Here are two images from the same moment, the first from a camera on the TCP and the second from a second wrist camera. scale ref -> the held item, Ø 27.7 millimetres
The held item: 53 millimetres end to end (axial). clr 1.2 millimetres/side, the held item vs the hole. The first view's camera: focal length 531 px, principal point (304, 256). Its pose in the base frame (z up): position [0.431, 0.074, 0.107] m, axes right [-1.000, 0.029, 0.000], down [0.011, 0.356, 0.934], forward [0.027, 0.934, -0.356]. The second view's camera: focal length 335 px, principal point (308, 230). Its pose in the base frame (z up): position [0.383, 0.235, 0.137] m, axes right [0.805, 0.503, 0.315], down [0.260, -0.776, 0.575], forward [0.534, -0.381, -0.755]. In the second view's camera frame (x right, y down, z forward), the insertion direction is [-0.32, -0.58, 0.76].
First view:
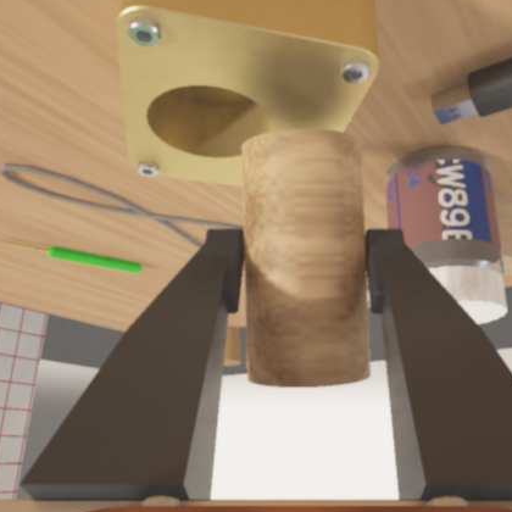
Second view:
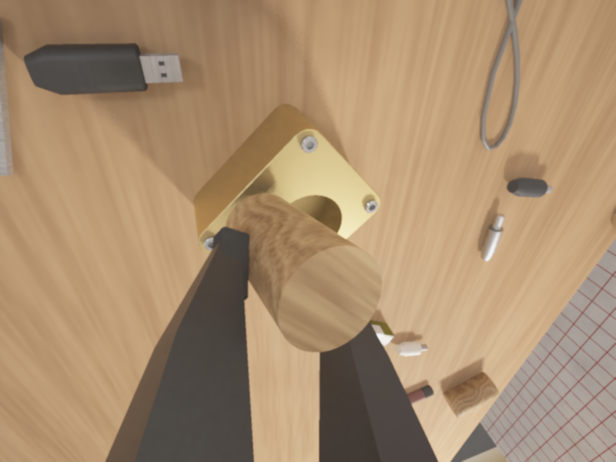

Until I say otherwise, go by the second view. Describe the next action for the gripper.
Tilt the held item's tail end 12° left and 12° to the far side, pivoting on its tip. Shift the held item 17 mm right and 15 mm to the far side. Then push it straight in.

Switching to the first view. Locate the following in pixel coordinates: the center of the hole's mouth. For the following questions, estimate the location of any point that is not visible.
(210, 125)

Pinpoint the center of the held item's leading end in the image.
(301, 147)

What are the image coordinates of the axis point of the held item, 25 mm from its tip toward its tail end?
(305, 254)

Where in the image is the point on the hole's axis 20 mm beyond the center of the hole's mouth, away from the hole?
(204, 198)

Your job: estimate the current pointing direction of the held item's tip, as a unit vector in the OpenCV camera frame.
[-0.03, -1.00, 0.07]

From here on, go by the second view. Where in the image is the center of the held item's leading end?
(262, 230)

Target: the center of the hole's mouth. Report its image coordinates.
(308, 226)

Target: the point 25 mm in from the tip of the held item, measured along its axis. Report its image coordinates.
(288, 256)

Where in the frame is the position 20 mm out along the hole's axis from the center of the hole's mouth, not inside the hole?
(326, 256)

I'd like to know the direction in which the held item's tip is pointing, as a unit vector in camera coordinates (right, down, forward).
[-0.43, -0.32, 0.85]

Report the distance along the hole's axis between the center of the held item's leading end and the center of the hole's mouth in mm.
9 mm

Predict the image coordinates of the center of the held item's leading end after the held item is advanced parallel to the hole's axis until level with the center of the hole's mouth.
(257, 217)

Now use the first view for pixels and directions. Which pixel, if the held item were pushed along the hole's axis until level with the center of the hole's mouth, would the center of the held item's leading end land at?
(301, 115)
